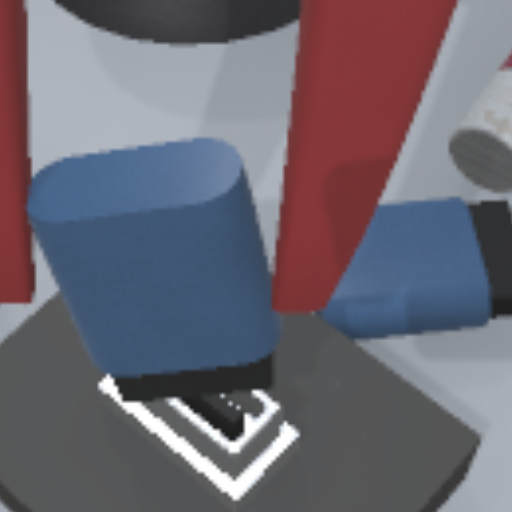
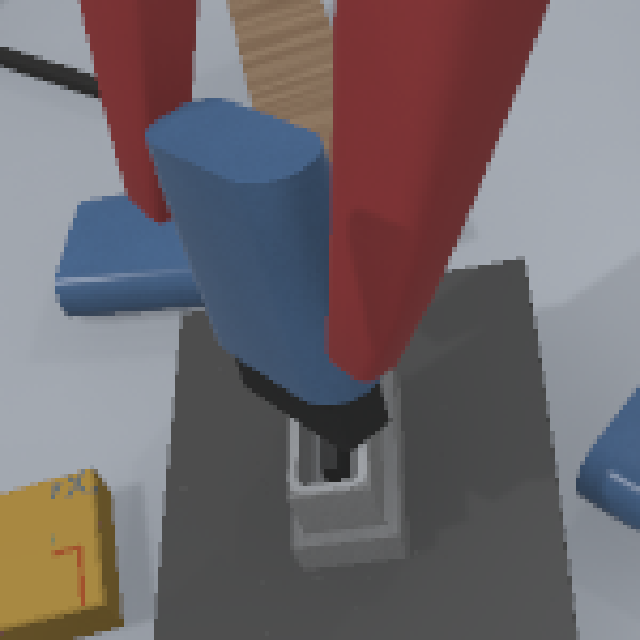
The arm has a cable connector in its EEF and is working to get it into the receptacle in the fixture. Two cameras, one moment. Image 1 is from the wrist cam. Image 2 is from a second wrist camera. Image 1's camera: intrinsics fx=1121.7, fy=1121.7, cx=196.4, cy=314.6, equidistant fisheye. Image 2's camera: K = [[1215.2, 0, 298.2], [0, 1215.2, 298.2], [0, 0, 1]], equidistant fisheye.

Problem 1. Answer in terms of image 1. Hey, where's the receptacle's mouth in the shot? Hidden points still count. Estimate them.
x=193, y=379
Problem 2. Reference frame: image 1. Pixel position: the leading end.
x=197, y=376
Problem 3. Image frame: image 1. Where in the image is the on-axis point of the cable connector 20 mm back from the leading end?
x=169, y=292
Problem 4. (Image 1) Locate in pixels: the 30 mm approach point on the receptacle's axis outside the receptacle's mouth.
x=182, y=274
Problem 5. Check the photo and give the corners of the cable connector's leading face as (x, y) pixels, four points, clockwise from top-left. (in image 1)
x=124, y=363, x=273, y=347, x=275, y=389, x=121, y=404
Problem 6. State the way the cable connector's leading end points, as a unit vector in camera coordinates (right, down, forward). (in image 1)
[0.20, 0.62, 0.76]
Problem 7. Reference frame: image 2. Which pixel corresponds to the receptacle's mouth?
x=327, y=410
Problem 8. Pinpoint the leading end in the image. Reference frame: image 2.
x=314, y=402
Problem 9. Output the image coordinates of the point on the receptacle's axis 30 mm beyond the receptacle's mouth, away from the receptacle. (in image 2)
x=270, y=268
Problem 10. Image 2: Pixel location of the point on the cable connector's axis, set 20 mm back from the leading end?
x=277, y=287
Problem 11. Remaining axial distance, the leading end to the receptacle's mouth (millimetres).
4.6 mm
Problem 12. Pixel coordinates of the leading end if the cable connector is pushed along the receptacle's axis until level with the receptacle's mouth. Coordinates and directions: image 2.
x=322, y=422
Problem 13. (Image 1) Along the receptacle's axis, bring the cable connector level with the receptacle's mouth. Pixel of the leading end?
x=199, y=389
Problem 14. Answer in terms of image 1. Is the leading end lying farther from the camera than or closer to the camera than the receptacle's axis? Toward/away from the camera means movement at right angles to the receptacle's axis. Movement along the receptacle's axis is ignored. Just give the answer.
closer
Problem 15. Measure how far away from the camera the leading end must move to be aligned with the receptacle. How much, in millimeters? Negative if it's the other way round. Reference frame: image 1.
+1.9
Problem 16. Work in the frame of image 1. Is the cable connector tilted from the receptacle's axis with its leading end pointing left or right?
right
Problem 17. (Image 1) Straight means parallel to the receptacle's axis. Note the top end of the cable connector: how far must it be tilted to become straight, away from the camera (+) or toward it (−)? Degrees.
-9°
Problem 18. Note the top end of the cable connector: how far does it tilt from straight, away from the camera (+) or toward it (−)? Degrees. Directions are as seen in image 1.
9°
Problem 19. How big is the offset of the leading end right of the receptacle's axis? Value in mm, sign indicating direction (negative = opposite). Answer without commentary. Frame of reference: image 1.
+0.7
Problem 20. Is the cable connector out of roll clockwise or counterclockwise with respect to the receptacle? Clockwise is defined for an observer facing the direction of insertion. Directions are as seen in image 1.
counterclockwise
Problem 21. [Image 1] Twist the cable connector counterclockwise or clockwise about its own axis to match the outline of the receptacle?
clockwise
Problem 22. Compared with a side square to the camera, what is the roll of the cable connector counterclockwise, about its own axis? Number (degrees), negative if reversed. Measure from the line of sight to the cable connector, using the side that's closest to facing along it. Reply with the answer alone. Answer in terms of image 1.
-16
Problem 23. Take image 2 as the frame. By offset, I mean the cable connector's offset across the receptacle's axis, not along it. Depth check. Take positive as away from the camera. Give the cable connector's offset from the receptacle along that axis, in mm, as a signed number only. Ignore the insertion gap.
-1.6
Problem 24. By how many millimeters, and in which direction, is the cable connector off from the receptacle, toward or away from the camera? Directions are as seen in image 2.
1.6 mm toward the camera
